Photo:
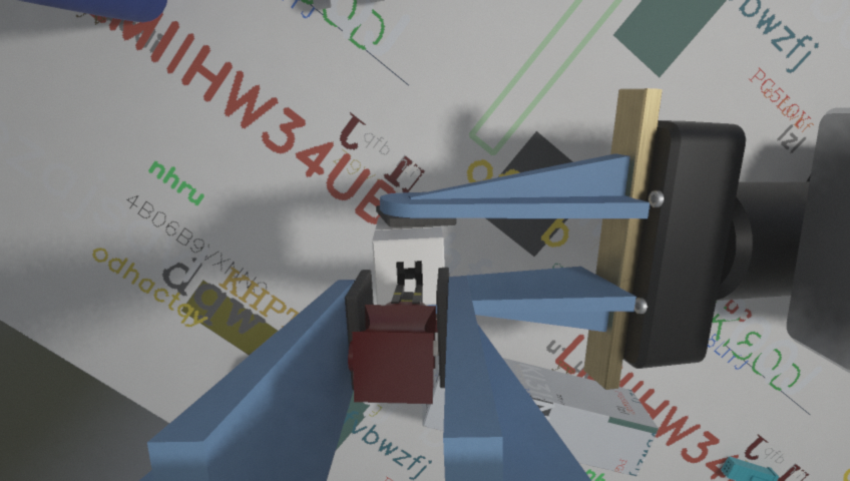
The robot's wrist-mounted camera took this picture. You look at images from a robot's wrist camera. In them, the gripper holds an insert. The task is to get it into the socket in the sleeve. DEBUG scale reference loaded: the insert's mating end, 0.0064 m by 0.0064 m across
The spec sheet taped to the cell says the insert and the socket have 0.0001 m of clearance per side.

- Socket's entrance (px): (409, 273)
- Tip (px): (409, 297)
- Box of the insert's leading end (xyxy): [396, 284, 423, 309]
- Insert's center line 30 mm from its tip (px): (398, 346)
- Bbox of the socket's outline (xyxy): [395, 260, 423, 286]
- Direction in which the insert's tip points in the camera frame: [0.04, -0.22, 0.97]
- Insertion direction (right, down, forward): [-0.03, -0.28, 0.96]
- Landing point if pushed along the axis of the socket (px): (410, 287)
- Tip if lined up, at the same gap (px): (409, 282)
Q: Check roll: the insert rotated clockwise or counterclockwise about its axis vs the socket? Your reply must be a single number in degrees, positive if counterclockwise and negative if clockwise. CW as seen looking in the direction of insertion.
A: -3
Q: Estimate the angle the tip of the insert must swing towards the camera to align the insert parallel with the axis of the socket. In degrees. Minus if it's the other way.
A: 3
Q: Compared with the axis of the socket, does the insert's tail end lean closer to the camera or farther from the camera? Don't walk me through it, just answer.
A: Closer
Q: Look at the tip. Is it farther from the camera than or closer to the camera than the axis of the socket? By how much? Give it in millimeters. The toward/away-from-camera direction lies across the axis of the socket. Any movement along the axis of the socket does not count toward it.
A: Farther, 4 mm
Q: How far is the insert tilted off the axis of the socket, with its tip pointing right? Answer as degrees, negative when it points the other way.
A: 4
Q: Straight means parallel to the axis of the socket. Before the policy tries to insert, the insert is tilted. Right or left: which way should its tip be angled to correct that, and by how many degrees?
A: Left, 4 degrees
